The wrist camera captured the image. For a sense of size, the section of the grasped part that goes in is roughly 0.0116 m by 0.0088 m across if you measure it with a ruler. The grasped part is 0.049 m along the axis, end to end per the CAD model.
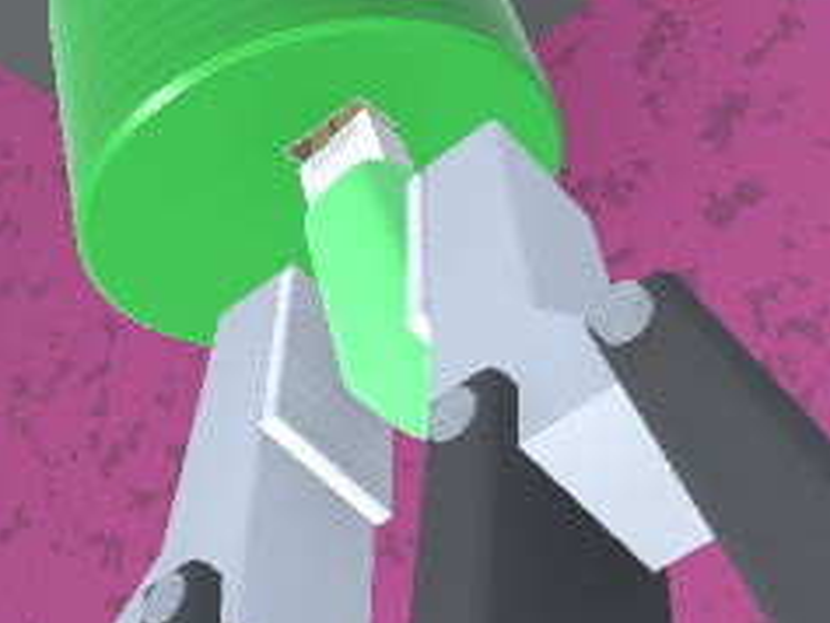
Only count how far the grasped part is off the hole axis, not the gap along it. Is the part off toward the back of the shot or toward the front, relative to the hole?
Toward the front
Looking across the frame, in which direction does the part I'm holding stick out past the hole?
To the right.
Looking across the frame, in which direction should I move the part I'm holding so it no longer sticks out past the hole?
To the left.
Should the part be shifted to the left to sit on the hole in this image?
Yes
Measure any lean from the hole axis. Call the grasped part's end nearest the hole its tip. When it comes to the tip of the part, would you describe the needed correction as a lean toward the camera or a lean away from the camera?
Toward
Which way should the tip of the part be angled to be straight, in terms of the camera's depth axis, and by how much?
Toward the camera, 20°
